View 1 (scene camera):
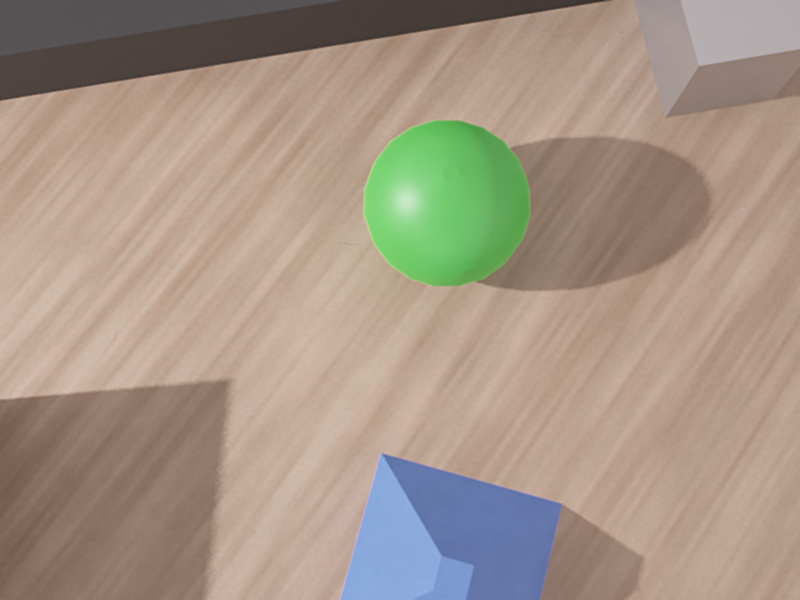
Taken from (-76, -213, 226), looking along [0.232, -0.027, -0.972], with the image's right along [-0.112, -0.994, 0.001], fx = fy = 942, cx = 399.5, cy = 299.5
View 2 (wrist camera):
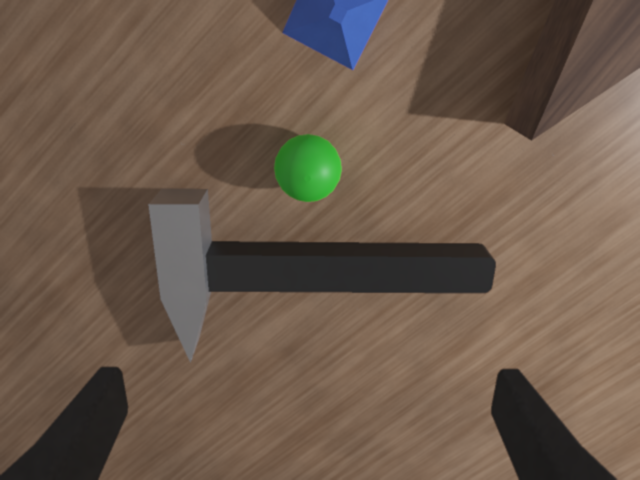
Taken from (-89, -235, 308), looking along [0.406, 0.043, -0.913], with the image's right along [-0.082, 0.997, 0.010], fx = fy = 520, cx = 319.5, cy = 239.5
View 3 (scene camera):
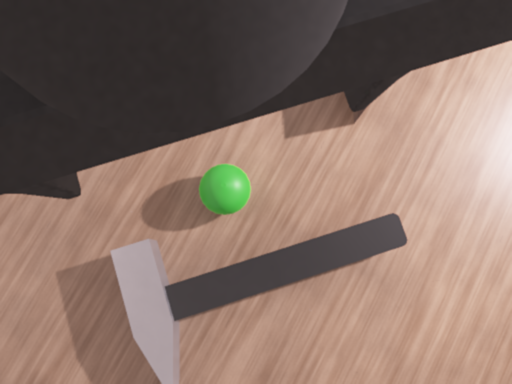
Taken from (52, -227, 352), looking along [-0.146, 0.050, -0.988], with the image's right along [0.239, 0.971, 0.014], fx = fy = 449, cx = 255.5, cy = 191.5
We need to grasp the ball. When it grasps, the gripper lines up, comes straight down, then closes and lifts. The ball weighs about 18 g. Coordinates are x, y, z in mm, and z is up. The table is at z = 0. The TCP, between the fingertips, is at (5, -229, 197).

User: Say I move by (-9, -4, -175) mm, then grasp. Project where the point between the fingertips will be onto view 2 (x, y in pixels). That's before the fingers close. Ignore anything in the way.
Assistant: (307, 169)

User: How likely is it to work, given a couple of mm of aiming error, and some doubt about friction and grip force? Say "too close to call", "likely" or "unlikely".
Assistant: likely

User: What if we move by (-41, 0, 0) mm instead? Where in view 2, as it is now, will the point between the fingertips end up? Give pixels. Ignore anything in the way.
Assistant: (323, 251)

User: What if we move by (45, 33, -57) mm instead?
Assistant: (383, 388)

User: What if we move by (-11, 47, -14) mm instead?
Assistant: (475, 337)

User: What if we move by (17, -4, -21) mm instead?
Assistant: (293, 386)

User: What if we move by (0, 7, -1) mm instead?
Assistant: (337, 389)

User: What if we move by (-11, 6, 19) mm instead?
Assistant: (337, 409)

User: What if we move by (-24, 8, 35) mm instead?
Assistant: (360, 415)
